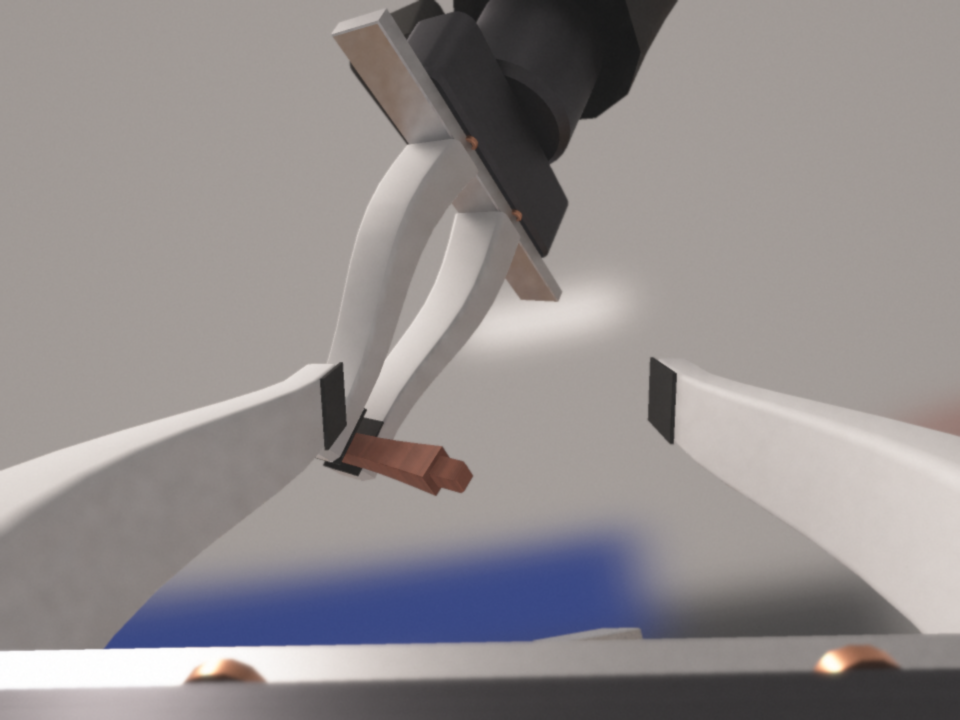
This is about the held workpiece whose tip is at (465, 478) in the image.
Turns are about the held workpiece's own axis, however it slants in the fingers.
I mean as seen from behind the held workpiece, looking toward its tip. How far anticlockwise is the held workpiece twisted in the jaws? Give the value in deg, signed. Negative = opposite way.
14
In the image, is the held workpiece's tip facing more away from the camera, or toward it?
toward
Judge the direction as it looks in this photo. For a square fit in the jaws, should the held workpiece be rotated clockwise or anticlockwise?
anticlockwise
